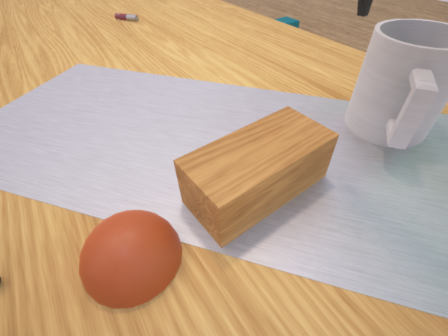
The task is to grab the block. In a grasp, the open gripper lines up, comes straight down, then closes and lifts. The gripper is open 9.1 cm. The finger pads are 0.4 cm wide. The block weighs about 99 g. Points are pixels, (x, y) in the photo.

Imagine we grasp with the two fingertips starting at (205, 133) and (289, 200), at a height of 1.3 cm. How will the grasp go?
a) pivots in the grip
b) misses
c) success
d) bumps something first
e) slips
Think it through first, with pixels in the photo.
Way in: clear.
The fingers overlap it by 2.5 cm from their tips.
Width at the pads: 4.4 cm
Once gripped, the pads press on it head-on.
Weight: about 99 g
Center of mass: (258, 169), 0.0 cm horizontally from the middle of where it's gripped
The pads can hold that.
Answer: c
